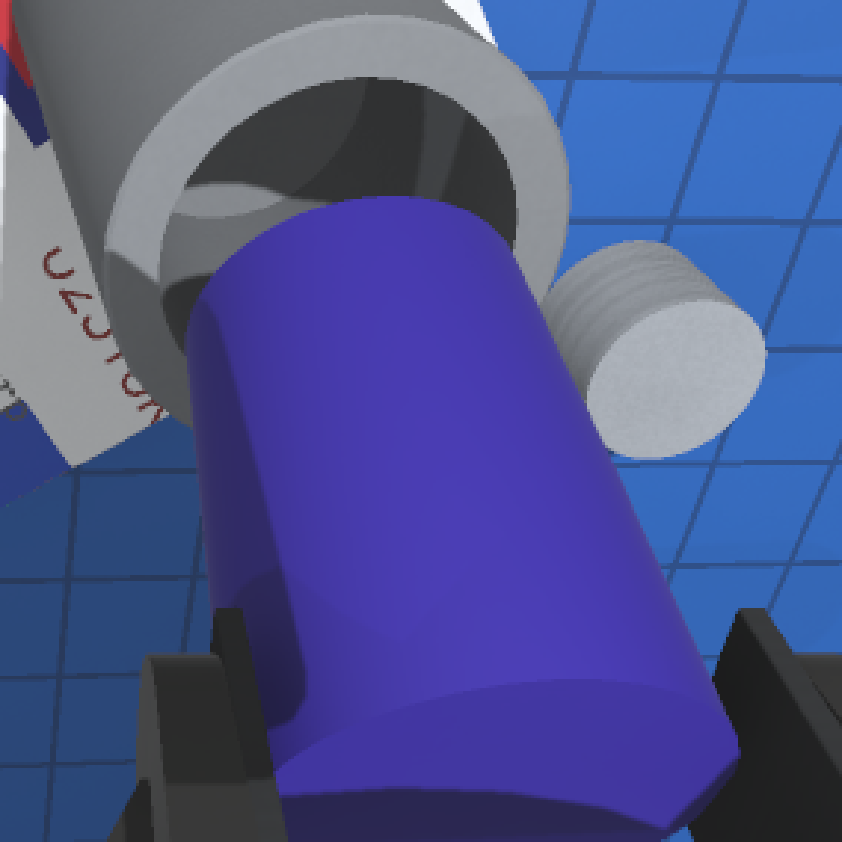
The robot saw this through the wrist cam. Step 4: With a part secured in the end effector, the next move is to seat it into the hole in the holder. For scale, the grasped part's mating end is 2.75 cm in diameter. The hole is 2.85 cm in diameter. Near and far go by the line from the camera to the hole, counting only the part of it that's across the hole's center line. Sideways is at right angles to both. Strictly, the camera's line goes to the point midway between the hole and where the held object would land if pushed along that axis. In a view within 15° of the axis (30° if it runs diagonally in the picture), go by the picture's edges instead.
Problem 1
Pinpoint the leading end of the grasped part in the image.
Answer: (350,326)
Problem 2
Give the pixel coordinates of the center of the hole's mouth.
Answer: (337,257)
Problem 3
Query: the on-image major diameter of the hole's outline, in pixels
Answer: 377 px
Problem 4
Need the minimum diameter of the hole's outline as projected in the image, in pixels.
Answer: 312 px
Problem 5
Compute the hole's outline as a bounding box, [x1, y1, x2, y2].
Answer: [159, 78, 516, 413]
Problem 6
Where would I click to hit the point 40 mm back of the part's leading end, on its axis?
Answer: (480,803)
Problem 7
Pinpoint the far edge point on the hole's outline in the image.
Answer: (413,382)
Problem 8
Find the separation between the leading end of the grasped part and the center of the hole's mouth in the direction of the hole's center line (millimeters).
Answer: 6.5 mm
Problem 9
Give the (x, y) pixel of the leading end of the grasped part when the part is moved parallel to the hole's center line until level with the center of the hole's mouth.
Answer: (327,287)
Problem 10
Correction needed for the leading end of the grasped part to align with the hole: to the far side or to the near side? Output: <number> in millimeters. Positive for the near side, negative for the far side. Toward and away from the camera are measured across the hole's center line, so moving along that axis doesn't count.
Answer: 1.9
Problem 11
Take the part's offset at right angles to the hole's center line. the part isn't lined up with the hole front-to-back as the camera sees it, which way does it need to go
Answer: forward, toward the camera
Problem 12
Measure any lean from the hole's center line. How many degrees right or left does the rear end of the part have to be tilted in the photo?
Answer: 11° right.
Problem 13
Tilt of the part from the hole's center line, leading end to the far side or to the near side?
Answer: near side
